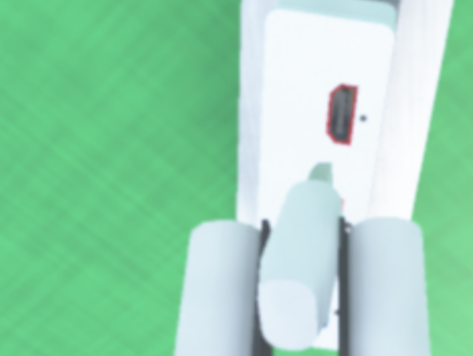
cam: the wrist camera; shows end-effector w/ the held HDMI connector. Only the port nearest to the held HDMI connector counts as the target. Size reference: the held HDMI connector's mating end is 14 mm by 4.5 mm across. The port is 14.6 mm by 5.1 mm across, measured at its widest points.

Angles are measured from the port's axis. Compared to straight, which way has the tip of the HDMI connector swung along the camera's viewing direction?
Away from the camera
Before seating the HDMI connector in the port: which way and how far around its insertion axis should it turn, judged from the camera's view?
clockwise 8°
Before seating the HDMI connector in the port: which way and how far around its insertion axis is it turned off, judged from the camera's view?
counterclockwise 8°
